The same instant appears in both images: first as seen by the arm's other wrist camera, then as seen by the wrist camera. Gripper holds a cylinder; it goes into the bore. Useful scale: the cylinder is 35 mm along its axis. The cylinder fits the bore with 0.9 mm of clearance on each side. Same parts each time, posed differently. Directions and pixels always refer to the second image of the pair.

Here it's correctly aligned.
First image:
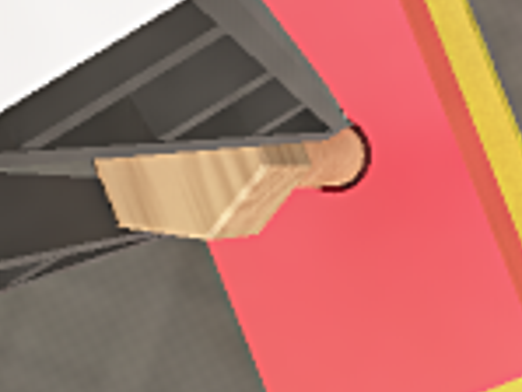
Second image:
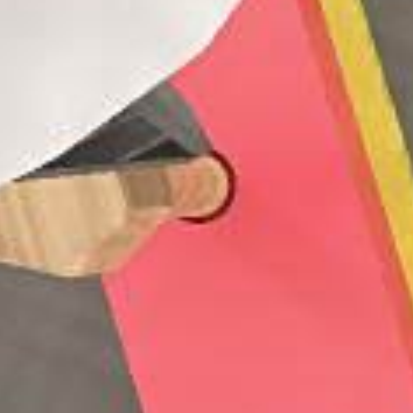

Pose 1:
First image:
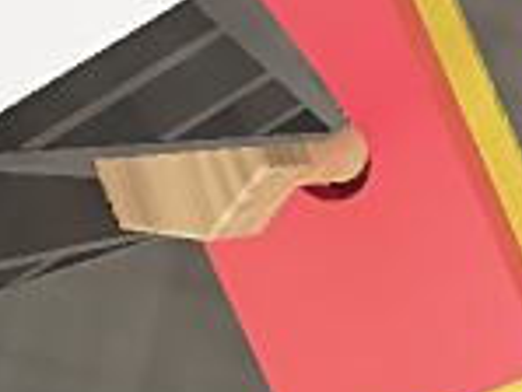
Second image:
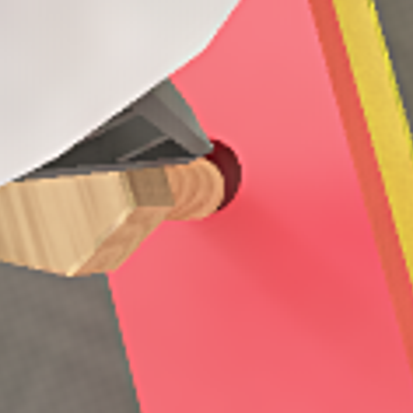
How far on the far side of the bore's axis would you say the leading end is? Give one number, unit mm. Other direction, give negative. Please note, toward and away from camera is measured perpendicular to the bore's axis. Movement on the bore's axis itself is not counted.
0.6
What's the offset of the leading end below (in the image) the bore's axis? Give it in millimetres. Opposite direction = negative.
1.7
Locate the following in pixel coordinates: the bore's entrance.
(203, 176)
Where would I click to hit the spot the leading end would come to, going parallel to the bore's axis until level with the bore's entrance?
(195, 188)

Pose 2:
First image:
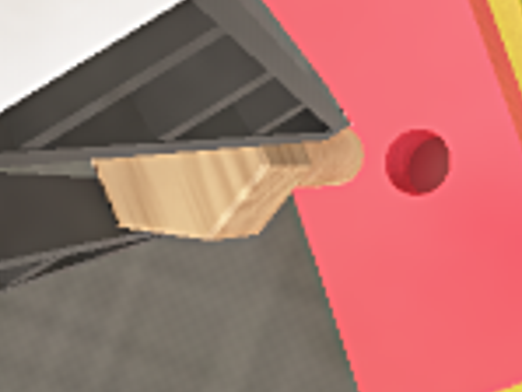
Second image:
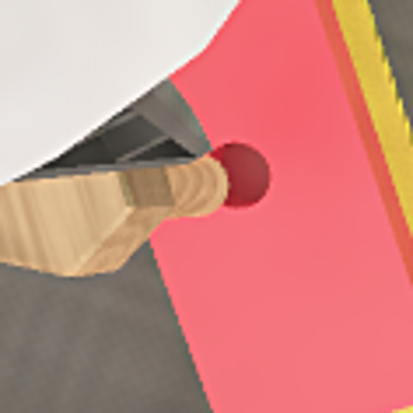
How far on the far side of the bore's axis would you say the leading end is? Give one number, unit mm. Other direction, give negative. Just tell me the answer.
-2.3
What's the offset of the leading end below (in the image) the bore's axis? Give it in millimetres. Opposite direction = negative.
-0.6
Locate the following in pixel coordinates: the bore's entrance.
(236, 175)
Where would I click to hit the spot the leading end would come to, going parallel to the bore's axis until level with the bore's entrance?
(250, 166)

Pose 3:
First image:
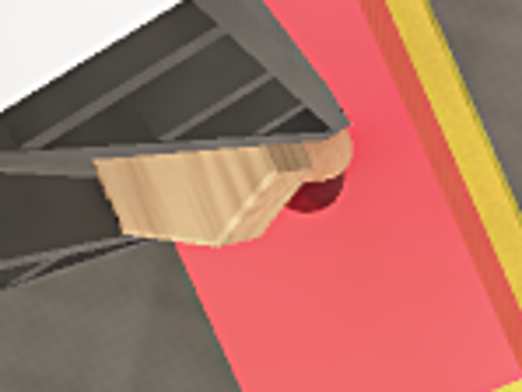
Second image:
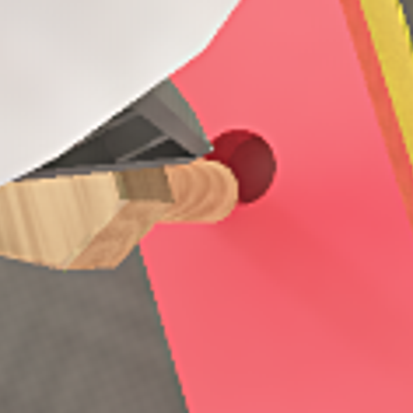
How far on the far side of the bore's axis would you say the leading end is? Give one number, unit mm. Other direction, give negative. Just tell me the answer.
2.4
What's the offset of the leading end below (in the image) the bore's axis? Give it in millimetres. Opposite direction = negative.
3.5
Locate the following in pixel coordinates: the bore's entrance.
(238, 167)
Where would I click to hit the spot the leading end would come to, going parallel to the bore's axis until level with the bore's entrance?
(214, 192)

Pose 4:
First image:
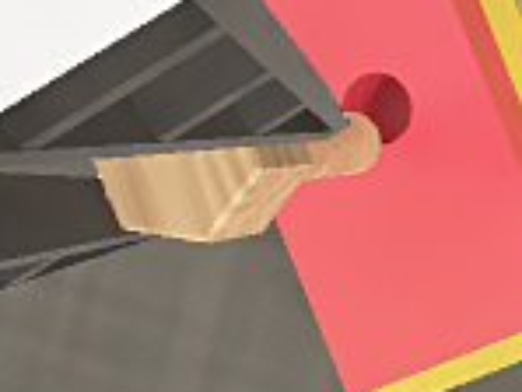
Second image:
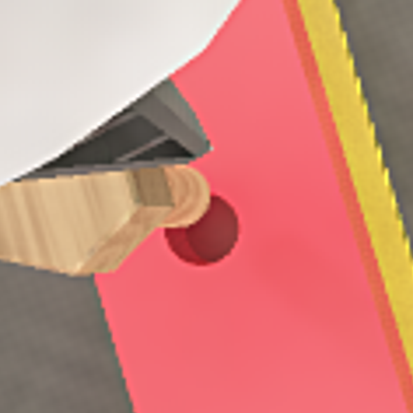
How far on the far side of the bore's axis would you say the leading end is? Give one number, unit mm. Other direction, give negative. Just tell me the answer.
0.4
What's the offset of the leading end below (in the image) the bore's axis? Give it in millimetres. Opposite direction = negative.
-4.0
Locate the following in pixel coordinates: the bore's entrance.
(202, 229)
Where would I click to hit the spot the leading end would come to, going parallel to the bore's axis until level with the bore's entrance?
(200, 197)

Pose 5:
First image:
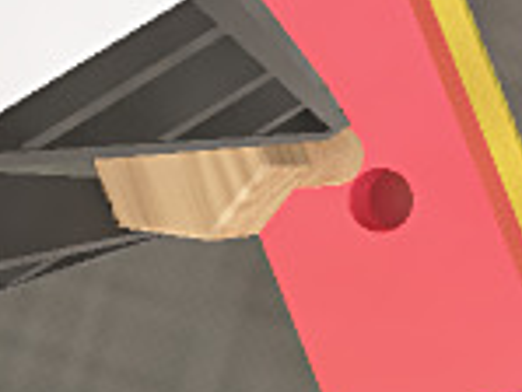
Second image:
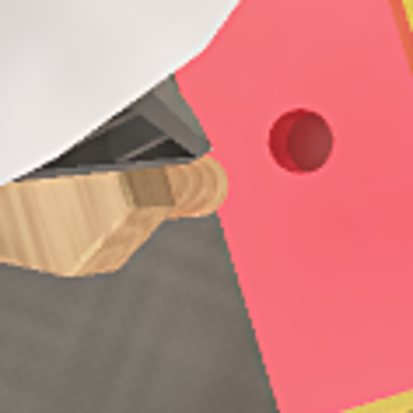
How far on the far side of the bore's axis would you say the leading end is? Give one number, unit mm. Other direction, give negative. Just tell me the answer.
4.0
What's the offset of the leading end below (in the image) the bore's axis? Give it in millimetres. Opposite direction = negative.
6.3
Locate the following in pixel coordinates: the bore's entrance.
(300, 141)
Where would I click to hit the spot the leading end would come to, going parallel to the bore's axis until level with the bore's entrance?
(271, 184)
